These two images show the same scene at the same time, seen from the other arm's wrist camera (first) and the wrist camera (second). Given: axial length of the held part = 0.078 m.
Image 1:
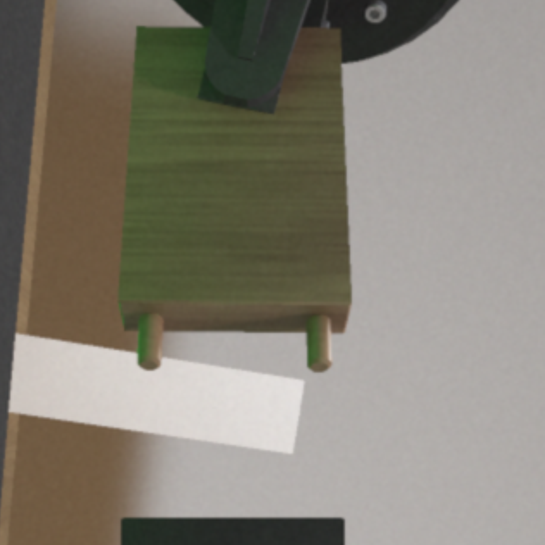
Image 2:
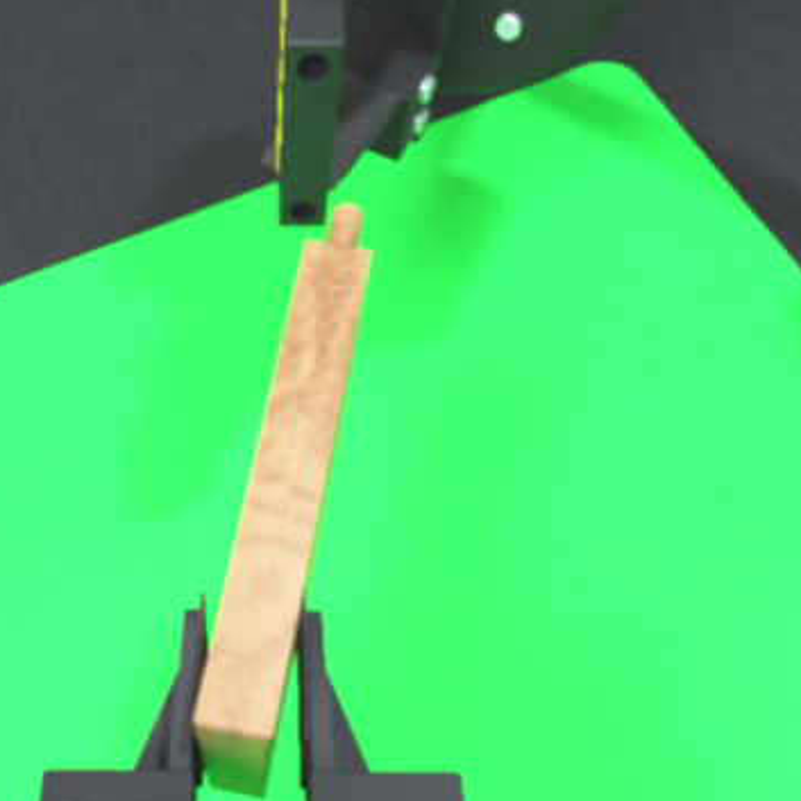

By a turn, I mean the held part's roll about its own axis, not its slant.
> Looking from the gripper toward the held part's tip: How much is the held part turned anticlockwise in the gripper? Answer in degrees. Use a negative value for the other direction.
-0.1
